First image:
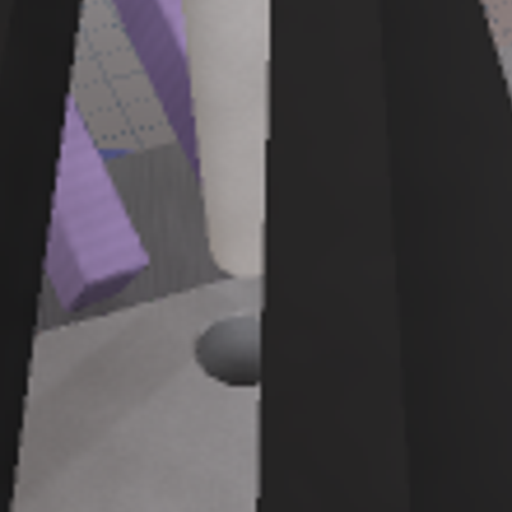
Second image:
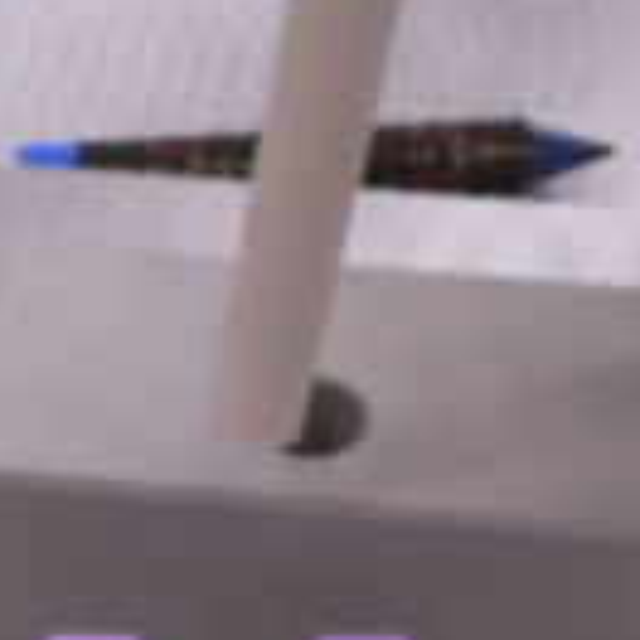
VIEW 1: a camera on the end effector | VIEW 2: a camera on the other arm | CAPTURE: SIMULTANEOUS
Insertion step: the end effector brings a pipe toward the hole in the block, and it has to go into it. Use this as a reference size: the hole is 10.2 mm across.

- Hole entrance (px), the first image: (243, 347)
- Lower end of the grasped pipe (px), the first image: (247, 242)
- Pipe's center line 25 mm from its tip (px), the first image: (240, 145)
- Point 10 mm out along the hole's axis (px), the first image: (242, 286)
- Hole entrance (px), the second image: (310, 415)
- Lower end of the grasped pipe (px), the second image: (252, 423)
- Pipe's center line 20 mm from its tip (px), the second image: (301, 202)
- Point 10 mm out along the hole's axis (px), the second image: (312, 334)
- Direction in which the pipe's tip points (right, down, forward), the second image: [-0.19, 0.83, 0.52]
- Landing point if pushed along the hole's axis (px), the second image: (254, 478)
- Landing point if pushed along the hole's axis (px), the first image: (247, 284)
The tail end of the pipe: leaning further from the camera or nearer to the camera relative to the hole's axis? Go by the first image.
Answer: Nearer
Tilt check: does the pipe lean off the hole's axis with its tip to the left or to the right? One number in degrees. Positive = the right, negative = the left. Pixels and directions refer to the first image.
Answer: +1
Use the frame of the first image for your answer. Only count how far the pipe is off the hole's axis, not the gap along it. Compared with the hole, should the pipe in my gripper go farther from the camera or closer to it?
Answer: It should go closer to the camera.
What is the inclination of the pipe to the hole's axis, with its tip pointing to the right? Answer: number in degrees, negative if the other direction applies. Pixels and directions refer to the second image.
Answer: -12
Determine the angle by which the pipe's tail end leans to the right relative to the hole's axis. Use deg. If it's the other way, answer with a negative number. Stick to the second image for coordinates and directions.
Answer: +12
